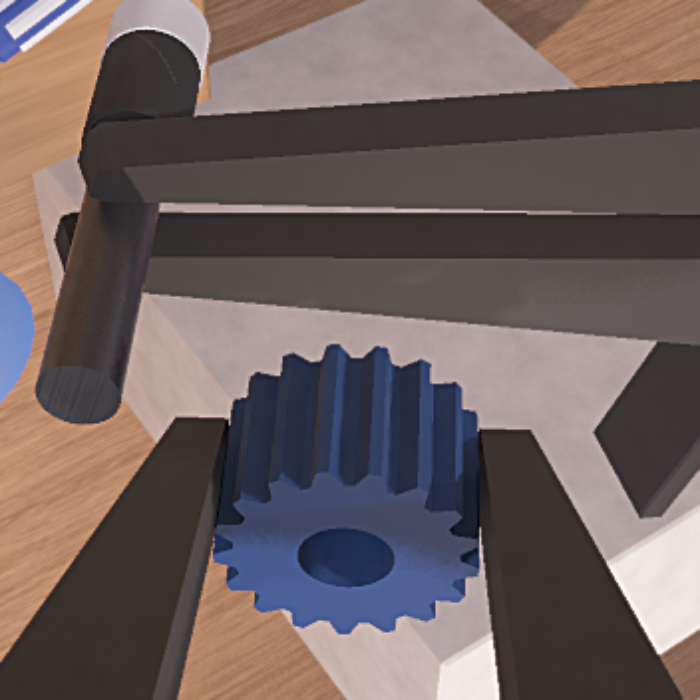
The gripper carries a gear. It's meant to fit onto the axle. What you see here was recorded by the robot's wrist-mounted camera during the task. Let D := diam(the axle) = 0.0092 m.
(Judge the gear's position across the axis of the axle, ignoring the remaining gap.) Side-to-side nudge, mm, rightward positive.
-29.7 mm

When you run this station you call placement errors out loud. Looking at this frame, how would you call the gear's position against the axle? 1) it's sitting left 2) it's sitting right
2
